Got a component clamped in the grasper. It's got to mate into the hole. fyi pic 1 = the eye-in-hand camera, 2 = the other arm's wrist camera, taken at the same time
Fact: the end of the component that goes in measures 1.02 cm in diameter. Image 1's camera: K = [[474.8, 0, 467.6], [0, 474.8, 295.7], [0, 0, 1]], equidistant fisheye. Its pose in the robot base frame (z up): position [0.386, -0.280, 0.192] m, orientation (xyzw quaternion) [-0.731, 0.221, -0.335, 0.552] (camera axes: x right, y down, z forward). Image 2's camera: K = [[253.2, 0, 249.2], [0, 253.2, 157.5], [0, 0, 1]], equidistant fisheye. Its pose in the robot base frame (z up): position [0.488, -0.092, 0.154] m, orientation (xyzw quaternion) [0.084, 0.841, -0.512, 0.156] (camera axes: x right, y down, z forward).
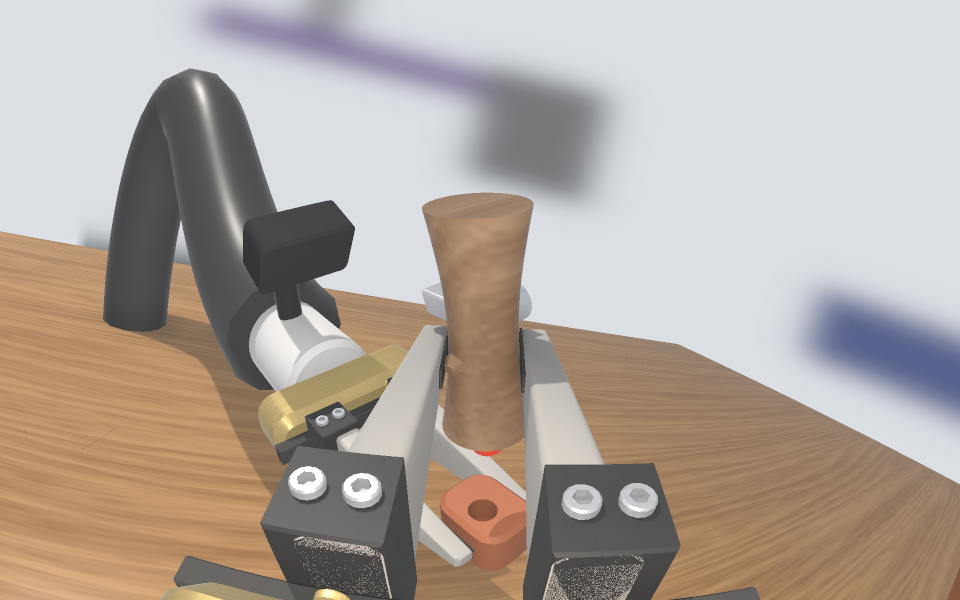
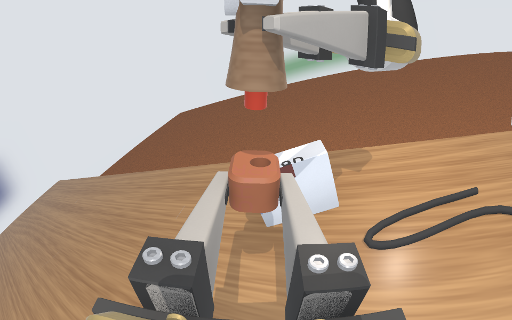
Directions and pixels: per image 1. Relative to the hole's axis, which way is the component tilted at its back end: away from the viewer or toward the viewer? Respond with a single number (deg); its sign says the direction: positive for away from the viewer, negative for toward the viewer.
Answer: 0
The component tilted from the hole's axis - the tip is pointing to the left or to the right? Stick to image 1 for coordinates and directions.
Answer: right
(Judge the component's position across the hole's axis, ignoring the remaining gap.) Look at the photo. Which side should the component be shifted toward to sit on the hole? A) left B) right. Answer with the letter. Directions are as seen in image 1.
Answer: A
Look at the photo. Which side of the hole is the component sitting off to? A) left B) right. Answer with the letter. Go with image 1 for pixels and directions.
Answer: B
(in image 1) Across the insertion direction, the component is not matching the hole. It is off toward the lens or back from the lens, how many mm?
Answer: Back from the lens, 2.7 mm.
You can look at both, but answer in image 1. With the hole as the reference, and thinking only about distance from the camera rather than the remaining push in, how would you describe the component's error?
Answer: Further from the camera than the target
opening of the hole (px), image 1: (482, 509)
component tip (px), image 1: (487, 446)
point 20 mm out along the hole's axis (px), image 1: (483, 471)
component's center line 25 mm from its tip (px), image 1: (485, 382)
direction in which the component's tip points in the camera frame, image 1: [0.05, 0.91, 0.41]
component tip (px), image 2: (255, 106)
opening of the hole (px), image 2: (260, 161)
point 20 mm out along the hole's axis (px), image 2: (261, 124)
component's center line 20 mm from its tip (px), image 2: (257, 63)
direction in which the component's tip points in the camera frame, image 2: [-0.03, 0.87, 0.49]
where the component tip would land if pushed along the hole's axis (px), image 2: (254, 162)
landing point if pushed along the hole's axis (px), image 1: (486, 504)
